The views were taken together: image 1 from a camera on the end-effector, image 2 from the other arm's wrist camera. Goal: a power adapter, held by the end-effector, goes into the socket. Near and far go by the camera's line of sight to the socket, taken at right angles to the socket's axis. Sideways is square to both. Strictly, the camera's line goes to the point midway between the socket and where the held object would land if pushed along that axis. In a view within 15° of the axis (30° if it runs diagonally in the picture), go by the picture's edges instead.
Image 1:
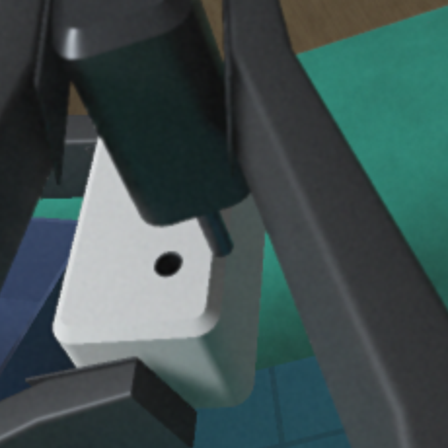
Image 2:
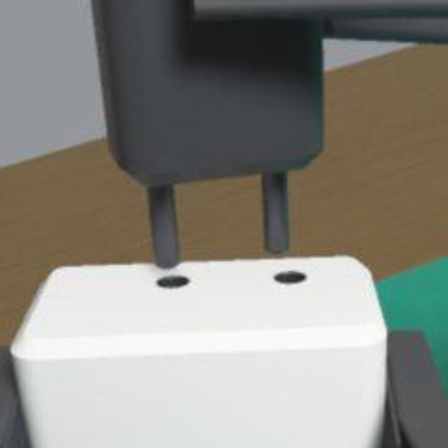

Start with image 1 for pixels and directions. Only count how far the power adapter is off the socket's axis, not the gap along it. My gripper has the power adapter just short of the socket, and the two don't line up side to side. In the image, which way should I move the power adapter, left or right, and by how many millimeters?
Left, 8 mm

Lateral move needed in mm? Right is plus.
-8 mm

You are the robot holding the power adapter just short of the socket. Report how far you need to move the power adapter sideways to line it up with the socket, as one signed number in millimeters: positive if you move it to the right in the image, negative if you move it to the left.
-8 mm

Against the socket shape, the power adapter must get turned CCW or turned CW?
CW

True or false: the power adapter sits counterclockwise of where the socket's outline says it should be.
True.

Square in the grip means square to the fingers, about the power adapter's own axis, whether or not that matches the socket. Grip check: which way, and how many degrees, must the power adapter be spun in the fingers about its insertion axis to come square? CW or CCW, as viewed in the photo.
CW 8°

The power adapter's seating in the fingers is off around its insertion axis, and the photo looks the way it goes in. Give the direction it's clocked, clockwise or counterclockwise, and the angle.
counterclockwise, 8°
